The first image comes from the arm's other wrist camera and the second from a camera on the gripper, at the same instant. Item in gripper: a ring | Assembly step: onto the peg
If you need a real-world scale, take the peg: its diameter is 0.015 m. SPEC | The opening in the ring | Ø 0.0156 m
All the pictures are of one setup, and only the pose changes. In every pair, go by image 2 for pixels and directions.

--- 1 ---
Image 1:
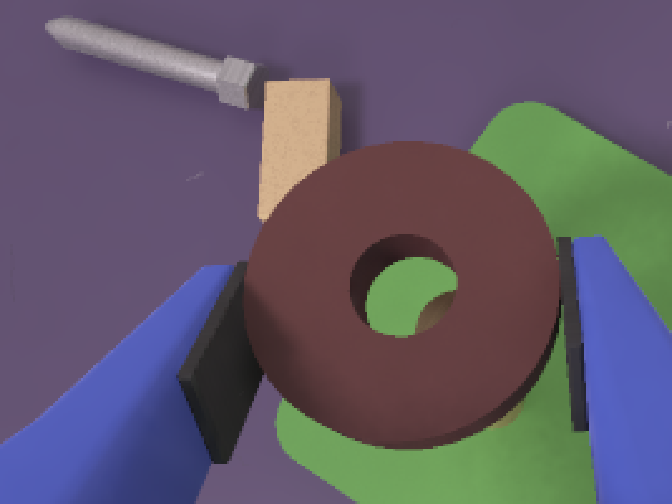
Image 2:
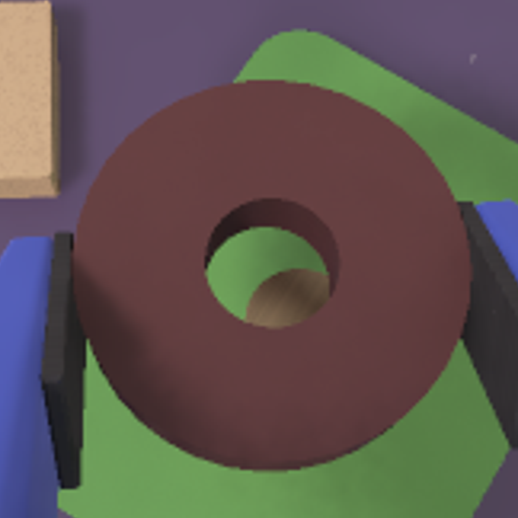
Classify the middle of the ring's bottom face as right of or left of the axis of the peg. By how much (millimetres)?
5.3 mm left
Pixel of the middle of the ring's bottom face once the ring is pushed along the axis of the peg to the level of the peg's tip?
(262, 312)

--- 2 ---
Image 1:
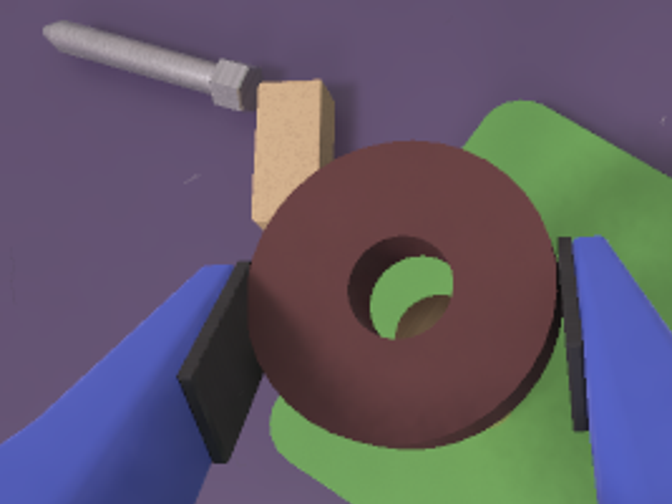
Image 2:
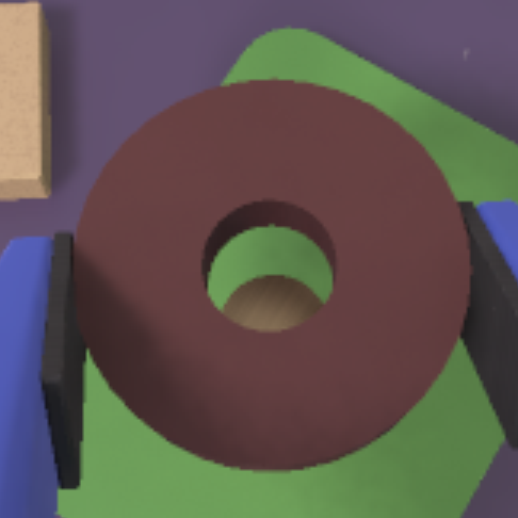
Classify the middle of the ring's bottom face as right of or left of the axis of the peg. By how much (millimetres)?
1.3 mm left
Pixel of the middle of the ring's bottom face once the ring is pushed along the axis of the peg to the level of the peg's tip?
(267, 311)
